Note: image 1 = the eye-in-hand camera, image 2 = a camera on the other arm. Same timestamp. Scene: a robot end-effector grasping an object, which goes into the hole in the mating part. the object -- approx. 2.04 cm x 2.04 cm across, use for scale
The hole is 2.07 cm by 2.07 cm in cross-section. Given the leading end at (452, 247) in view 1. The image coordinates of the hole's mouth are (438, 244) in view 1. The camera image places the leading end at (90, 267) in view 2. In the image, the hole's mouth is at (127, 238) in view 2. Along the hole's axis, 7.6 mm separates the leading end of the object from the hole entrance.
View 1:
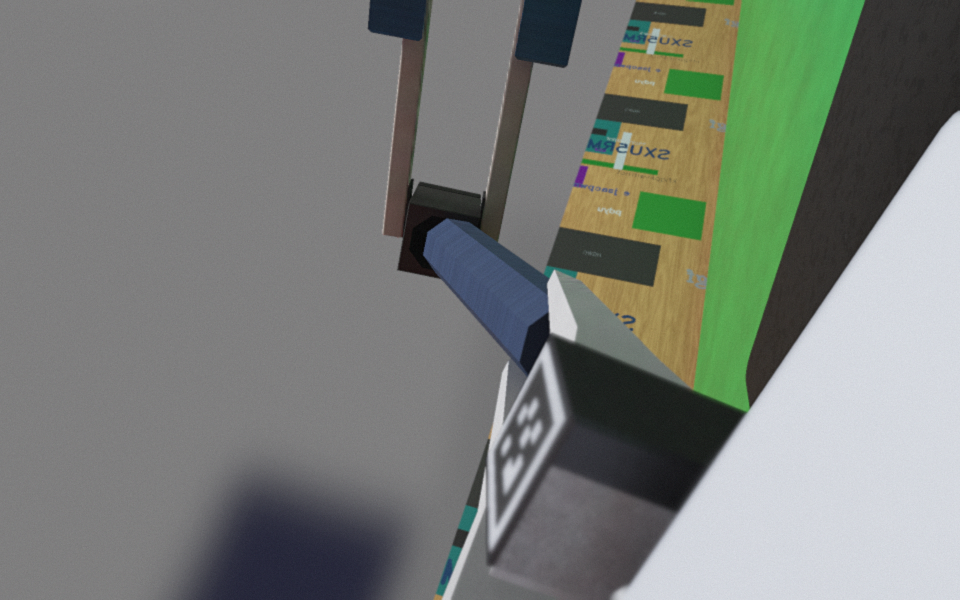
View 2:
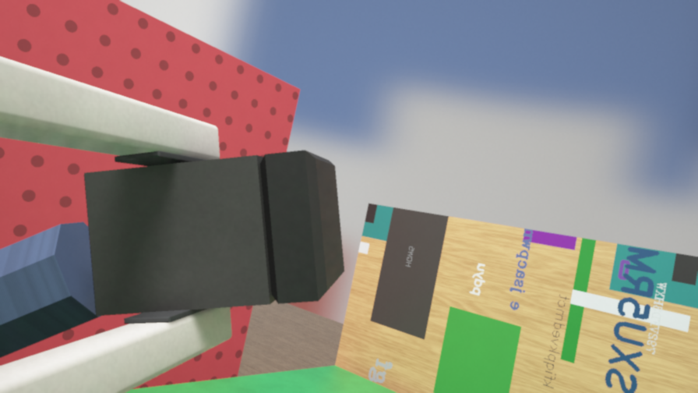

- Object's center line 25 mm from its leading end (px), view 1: (472, 265)
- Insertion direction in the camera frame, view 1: [0.00, -0.36, 0.93]
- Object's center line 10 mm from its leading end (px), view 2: (47, 285)
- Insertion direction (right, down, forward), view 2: [0.99, -0.09, -0.12]
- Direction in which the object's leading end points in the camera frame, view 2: [0.92, -0.38, -0.02]
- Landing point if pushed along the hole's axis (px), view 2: (124, 265)
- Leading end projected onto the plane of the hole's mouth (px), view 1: (453, 242)
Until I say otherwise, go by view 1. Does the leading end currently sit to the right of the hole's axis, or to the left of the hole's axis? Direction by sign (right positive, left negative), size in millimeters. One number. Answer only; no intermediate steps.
5
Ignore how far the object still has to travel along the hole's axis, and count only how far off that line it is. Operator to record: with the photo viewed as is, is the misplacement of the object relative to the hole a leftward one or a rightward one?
Rightward
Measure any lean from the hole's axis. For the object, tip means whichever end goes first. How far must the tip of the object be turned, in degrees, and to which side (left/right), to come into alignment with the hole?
17 degrees, right
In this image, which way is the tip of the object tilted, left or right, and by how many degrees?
Left, 17 degrees
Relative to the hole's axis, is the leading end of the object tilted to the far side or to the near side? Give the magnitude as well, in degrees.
5 deg to the far side
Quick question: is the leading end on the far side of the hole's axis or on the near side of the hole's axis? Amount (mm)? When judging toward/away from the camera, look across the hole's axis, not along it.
2 mm to the near side
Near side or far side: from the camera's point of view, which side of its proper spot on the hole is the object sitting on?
Near side
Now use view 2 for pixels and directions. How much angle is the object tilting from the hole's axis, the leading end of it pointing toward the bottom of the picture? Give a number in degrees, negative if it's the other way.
-18
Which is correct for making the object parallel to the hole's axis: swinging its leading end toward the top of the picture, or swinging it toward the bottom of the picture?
Down
